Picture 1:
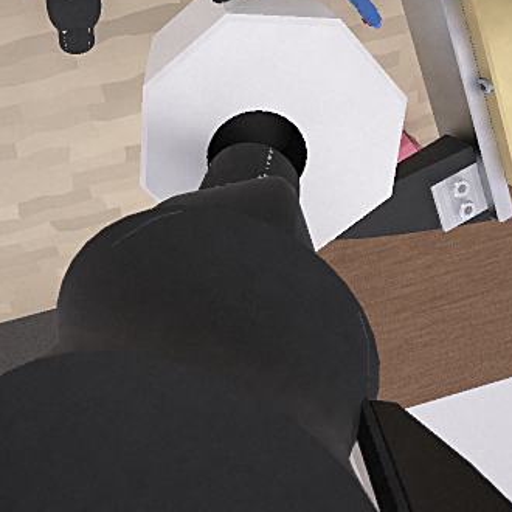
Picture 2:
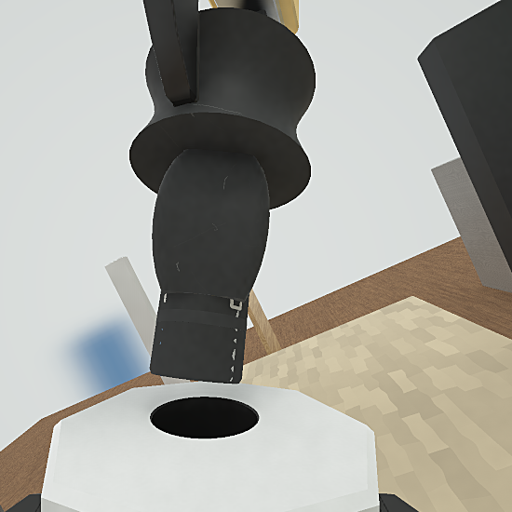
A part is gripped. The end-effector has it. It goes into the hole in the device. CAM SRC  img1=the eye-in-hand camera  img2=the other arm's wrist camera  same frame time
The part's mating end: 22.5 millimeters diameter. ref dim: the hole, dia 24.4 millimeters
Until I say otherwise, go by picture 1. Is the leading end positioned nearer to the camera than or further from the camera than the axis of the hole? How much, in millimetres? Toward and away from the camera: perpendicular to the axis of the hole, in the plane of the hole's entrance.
3 mm further

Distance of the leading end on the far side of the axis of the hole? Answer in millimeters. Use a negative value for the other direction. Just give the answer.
3

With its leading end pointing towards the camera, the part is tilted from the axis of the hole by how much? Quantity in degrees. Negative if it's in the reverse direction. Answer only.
-5

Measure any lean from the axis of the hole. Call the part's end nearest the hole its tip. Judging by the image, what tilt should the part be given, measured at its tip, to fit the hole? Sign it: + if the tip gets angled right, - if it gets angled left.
-13°
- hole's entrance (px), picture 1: [256, 157]
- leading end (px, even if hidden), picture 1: [252, 184]
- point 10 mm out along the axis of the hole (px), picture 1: [262, 176]
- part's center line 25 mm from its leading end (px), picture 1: [236, 242]
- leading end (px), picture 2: [195, 378]
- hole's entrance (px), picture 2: [204, 414]
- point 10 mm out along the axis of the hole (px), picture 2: [205, 371]
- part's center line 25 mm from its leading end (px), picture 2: [207, 278]
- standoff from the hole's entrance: 8 mm
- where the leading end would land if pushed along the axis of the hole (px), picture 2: [195, 409]
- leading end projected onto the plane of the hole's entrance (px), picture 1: [249, 169]

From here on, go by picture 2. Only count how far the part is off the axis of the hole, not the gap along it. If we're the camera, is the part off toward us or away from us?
away from us

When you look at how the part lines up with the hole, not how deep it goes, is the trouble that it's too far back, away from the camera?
Yes
